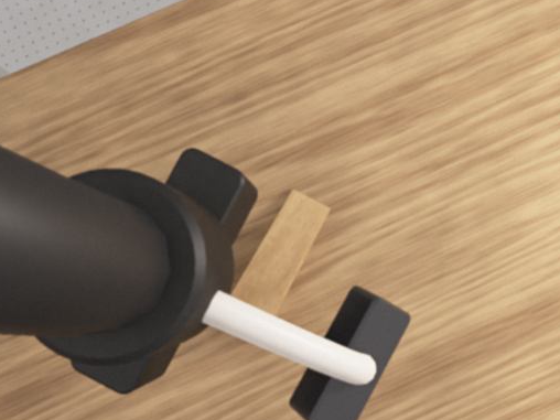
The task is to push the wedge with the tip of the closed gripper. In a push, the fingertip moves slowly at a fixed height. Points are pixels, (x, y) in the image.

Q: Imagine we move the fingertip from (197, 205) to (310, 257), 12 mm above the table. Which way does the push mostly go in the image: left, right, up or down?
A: right

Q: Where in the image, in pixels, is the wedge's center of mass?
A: (266, 282)

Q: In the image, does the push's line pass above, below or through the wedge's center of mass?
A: Above it

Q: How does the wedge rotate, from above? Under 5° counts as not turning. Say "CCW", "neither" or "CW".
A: CW
